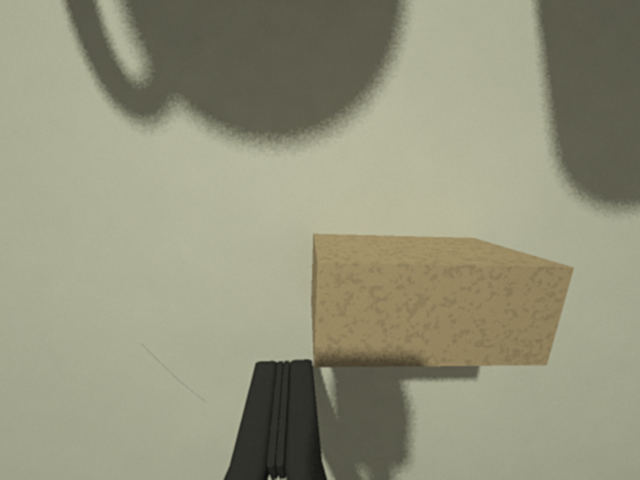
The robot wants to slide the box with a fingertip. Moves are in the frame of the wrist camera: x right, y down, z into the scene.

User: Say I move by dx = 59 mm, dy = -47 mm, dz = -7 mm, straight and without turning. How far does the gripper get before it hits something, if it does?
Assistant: About 27 mm

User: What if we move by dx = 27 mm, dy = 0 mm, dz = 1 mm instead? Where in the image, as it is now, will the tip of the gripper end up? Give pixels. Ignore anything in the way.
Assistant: (351, 367)

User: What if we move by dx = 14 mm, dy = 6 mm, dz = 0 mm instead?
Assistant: (319, 382)

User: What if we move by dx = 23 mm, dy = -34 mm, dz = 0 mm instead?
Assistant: (340, 283)
